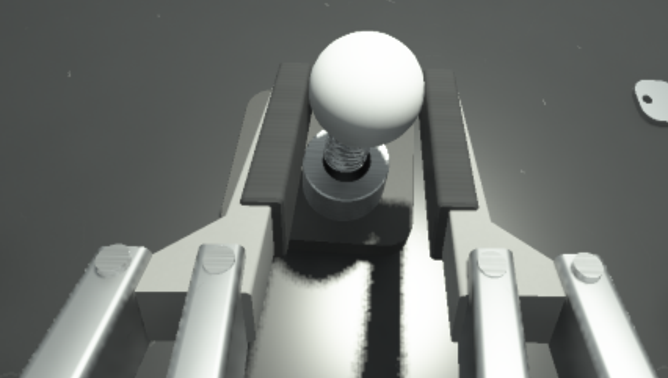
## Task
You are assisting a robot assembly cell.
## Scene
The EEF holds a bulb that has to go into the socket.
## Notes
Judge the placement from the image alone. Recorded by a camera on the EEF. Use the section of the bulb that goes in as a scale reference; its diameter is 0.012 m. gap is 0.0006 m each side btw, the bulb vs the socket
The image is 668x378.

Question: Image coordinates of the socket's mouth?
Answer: (347, 159)
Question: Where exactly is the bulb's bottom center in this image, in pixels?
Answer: (344, 153)
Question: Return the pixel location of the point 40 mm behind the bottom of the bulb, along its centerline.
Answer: (379, 53)
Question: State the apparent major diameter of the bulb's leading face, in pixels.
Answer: 43 px
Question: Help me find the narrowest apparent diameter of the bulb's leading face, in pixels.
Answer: 36 px
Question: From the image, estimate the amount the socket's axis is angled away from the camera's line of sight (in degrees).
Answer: 29 degrees
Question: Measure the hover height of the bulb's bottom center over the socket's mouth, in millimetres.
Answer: 3.2 mm
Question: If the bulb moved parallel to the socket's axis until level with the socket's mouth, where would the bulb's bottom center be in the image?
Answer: (343, 159)
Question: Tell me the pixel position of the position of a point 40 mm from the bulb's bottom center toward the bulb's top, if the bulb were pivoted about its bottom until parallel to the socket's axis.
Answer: (355, 61)
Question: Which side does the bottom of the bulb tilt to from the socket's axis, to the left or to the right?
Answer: left
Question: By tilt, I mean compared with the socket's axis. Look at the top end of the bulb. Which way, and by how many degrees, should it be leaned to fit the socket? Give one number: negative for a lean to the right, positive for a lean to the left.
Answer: +7°
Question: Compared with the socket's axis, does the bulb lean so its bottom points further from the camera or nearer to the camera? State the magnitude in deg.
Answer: nearer, 5 degrees
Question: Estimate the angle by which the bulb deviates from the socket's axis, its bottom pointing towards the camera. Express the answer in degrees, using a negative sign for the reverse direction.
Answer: +5
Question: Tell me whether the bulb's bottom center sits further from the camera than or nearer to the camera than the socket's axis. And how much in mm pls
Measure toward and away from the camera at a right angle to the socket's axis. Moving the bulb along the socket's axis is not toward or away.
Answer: 0.0 mm
